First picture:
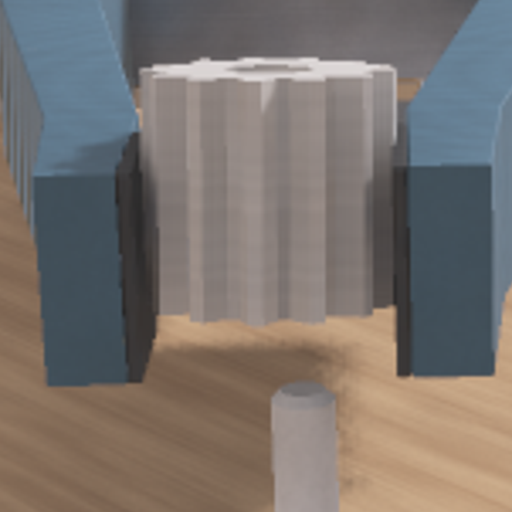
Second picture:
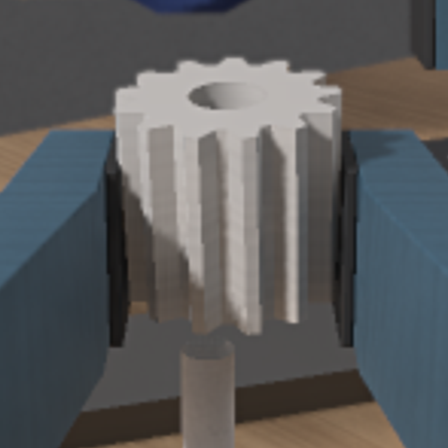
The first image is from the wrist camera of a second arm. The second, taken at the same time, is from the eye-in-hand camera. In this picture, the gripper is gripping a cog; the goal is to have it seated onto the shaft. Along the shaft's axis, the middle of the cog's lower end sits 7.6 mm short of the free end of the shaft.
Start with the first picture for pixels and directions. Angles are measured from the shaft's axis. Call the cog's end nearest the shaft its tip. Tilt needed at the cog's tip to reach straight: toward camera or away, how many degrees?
Away, 7.1°
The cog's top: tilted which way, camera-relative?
Away from the camera.
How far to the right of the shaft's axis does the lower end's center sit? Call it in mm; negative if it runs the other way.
-2.6
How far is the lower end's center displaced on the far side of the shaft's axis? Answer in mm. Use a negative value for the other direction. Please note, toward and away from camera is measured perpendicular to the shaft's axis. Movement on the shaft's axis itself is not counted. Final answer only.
+2.1
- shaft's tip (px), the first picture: [302, 388]
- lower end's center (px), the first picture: [270, 301]
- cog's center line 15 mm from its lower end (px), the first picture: [268, 134]
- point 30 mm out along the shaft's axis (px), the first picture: [290, 58]
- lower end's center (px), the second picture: [232, 281]
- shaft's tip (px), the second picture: [207, 341]
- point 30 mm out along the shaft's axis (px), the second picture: [206, 67]
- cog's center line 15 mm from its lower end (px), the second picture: [229, 149]
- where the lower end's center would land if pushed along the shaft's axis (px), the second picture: [232, 348]
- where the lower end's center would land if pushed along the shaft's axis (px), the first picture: [273, 382]
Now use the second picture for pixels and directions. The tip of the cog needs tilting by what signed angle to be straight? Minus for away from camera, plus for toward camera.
+7.1°
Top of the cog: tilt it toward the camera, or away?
Away
